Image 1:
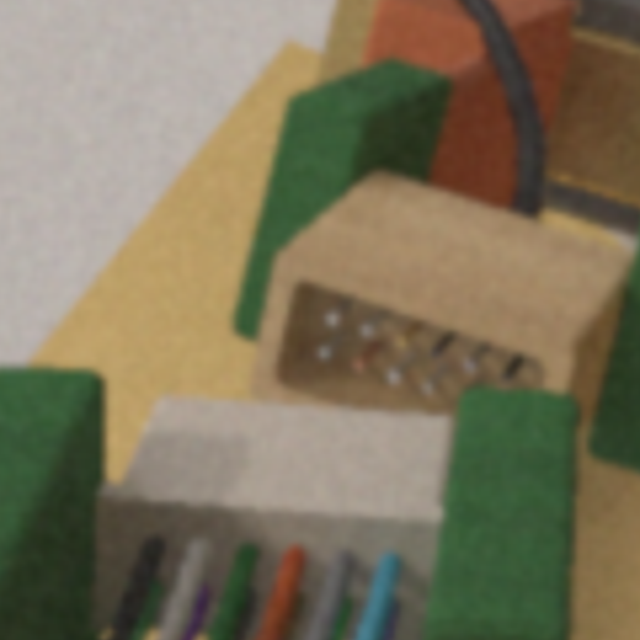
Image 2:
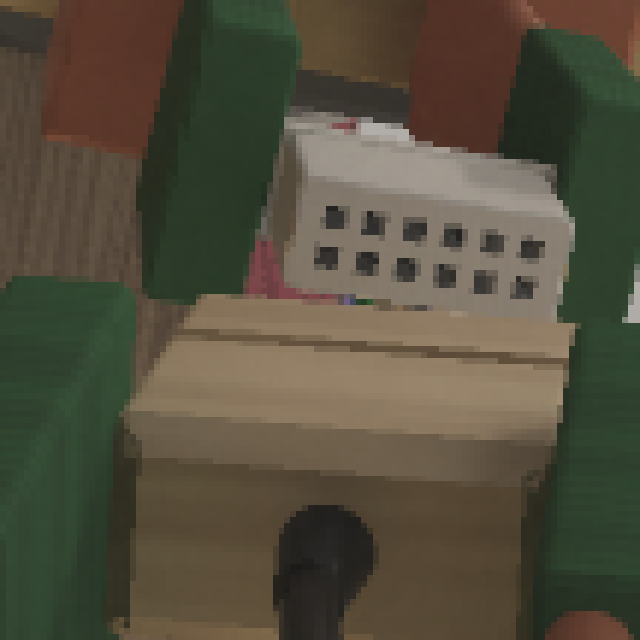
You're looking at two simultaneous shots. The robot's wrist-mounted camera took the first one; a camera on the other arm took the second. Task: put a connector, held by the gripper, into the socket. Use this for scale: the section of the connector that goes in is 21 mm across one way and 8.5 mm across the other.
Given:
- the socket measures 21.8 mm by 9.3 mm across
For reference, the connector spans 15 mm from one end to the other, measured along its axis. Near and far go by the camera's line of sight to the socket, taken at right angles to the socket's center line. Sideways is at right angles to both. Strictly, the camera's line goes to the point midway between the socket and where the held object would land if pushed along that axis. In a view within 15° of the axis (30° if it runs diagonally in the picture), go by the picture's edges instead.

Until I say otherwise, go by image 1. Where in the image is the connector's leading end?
(304, 461)
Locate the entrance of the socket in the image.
(408, 372)
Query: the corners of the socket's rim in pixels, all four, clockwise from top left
(294, 276), (549, 361), (523, 470), (271, 382)
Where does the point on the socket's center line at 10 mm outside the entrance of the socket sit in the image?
(365, 421)
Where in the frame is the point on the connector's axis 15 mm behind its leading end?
(272, 573)
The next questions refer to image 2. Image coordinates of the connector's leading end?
(430, 253)
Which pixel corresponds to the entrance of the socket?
(383, 405)
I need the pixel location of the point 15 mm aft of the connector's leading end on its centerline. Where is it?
(406, 198)
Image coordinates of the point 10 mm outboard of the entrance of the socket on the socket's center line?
(403, 356)
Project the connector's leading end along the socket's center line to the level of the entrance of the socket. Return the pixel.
(386, 360)
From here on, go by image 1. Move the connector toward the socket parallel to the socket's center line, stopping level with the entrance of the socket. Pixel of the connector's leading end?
(415, 337)
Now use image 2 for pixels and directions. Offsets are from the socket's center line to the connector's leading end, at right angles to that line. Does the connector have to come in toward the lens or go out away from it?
out
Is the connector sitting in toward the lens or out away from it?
in
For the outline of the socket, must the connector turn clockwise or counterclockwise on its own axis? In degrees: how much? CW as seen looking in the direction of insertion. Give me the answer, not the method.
clockwise, 9 degrees
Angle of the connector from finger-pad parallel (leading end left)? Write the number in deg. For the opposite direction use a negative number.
0
